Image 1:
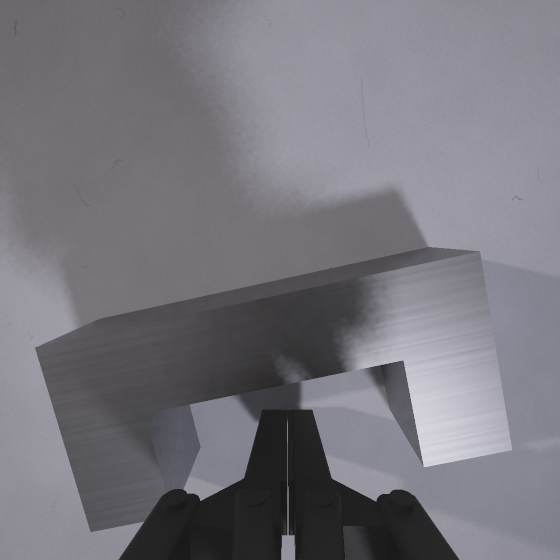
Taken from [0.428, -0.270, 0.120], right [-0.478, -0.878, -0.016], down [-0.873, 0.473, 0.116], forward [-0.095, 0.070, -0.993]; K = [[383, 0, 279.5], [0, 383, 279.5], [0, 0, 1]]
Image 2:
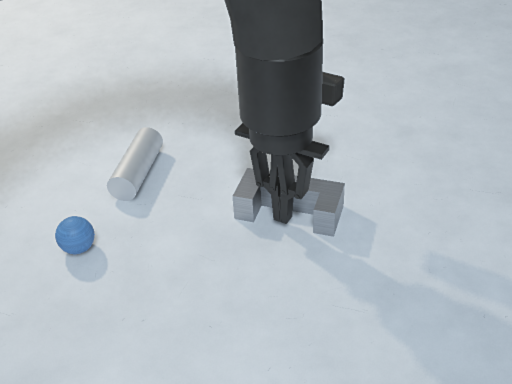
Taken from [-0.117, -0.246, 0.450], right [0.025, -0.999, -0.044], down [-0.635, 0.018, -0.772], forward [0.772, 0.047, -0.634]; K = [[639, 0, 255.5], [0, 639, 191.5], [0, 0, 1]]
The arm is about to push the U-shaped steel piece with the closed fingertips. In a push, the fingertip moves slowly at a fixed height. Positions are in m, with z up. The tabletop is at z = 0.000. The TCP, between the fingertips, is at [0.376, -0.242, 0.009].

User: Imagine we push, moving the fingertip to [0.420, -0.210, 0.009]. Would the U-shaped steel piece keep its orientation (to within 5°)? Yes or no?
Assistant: No

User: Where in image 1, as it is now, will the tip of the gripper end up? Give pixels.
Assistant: [123, 355]
